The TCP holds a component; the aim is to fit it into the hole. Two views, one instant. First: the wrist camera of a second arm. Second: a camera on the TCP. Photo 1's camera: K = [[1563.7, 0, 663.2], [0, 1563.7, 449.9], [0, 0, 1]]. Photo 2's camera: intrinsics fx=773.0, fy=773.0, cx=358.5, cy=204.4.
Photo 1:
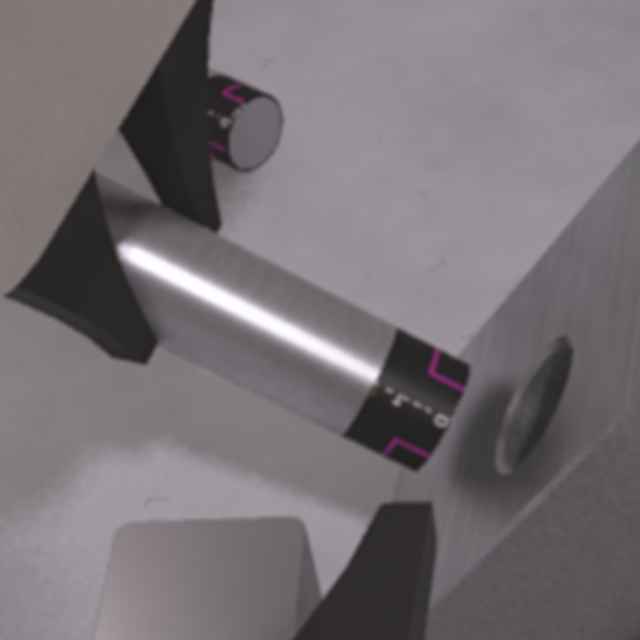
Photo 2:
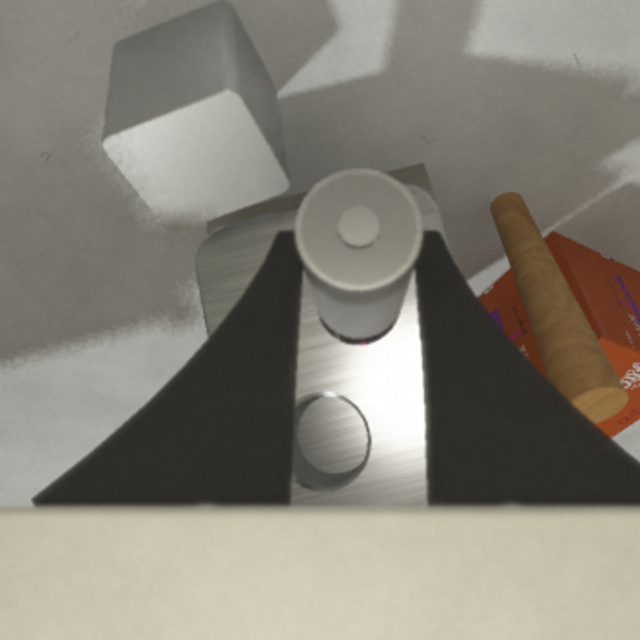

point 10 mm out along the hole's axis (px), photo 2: [318, 444]
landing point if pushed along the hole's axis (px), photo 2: [359, 305]
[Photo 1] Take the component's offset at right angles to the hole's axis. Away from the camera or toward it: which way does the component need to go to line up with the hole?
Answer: toward
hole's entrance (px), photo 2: [323, 441]
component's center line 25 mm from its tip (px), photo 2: [358, 283]
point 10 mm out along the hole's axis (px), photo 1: [476, 376]
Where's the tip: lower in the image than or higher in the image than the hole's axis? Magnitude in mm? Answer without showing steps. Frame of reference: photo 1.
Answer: 8.4 mm lower
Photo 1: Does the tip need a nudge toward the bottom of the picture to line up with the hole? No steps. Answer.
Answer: no
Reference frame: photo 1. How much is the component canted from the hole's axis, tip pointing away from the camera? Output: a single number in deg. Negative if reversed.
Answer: -6
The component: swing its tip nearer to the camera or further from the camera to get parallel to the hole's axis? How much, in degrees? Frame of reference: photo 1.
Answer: 6 degrees further
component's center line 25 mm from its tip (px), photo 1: [311, 352]
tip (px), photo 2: [358, 303]
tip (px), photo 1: [443, 418]
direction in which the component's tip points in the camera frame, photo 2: [0.00, 0.30, 0.95]
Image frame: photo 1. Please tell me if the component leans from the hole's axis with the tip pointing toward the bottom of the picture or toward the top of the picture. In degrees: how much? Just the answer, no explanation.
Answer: 1 degree down
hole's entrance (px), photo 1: [533, 404]
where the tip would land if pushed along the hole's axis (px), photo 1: [460, 426]
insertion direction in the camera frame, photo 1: [0.83, 0.41, 0.37]
